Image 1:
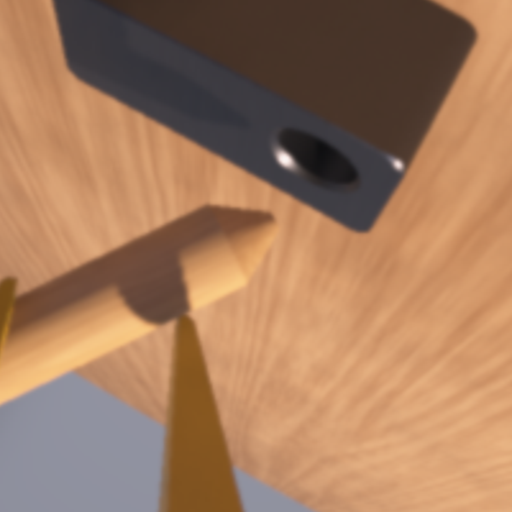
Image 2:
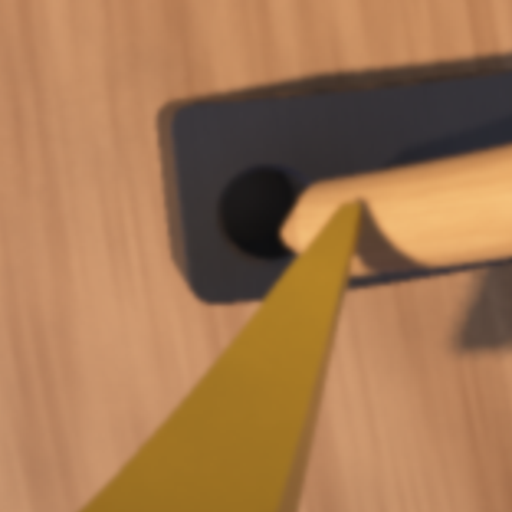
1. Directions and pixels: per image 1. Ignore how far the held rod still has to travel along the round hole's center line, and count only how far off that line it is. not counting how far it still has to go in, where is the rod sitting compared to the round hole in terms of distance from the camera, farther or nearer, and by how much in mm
nearer, 1.4 mm
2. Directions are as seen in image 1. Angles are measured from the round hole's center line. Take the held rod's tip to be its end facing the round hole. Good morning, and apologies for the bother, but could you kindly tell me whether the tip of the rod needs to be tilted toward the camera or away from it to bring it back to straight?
Away
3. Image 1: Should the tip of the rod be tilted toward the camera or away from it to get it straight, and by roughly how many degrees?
Away from the camera, 12.0°
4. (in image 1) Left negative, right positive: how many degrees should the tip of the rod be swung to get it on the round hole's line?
-33.0°
